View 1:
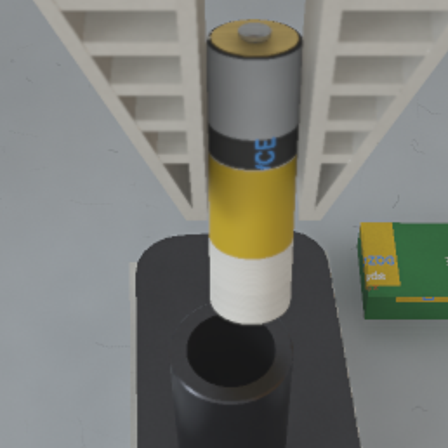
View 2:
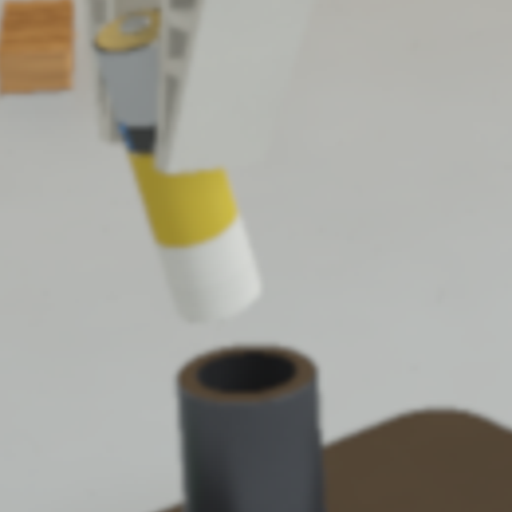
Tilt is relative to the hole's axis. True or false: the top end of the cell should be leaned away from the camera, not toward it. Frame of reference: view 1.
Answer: False

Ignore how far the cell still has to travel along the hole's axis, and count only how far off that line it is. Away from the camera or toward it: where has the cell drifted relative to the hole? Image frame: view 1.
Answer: Away from it

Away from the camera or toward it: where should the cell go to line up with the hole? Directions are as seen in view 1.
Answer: Toward it

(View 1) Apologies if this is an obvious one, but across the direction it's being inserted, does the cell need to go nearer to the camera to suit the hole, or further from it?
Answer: nearer

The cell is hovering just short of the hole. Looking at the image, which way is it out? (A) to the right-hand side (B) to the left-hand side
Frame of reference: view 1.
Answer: A

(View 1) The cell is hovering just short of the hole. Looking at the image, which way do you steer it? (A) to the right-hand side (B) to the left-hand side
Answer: B

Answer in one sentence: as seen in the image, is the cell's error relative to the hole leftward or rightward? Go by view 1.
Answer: Its error is rightward.
